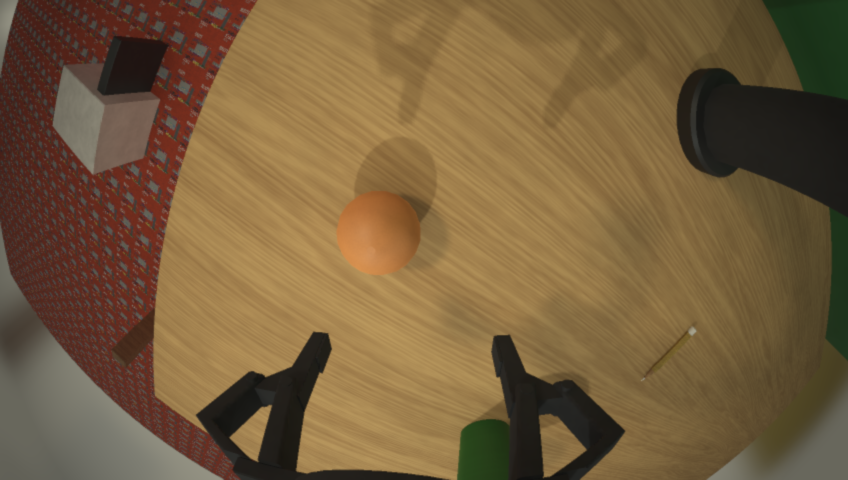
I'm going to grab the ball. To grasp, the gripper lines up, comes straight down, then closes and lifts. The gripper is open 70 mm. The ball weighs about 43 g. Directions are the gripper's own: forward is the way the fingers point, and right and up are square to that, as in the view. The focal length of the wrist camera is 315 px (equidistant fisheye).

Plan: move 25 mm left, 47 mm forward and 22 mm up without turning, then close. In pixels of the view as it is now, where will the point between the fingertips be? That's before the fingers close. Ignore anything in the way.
[366, 251]

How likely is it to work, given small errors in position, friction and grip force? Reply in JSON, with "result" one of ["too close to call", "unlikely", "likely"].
{"result": "unlikely"}

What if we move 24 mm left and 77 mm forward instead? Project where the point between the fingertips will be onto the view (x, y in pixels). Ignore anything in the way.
[379, 262]

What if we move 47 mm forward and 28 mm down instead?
[416, 326]

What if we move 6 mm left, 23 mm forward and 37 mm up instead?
[396, 242]

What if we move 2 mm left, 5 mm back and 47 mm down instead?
[408, 417]

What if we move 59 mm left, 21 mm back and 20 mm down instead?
[278, 397]

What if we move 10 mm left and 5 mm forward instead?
[388, 336]

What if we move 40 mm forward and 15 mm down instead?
[415, 316]
